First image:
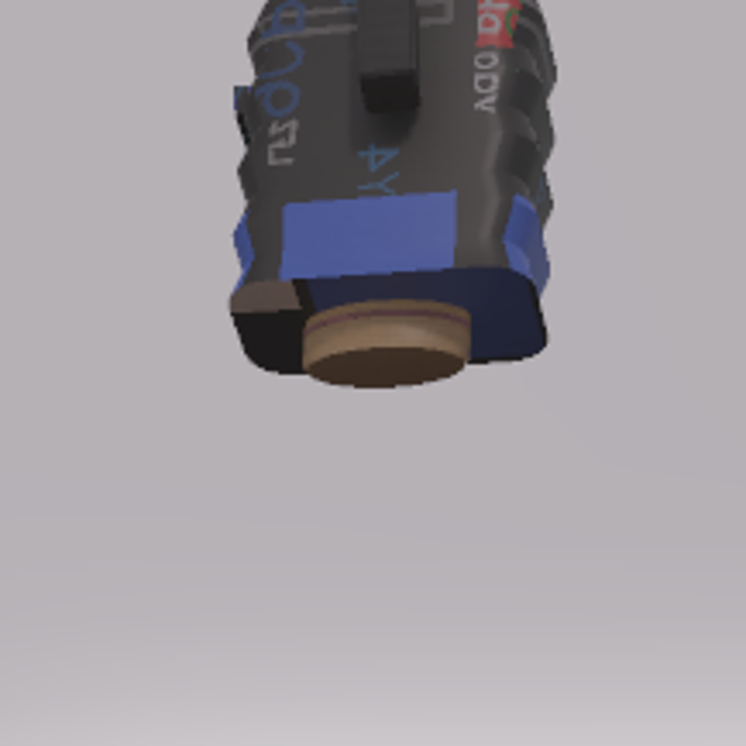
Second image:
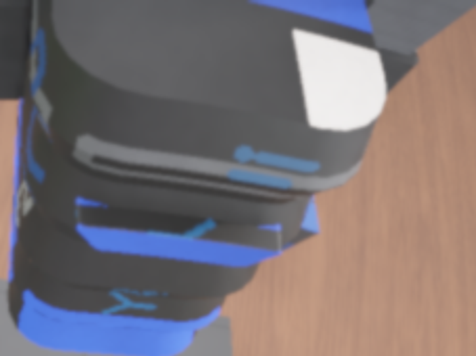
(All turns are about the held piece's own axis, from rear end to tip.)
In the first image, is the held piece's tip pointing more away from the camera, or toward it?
Toward

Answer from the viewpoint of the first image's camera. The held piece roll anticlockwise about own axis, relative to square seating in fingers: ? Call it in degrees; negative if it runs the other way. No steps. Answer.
3.7

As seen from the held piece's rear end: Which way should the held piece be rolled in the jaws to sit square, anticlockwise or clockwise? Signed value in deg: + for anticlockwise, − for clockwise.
3.7

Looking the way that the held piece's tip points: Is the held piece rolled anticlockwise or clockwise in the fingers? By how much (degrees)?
Clockwise, 3.7°
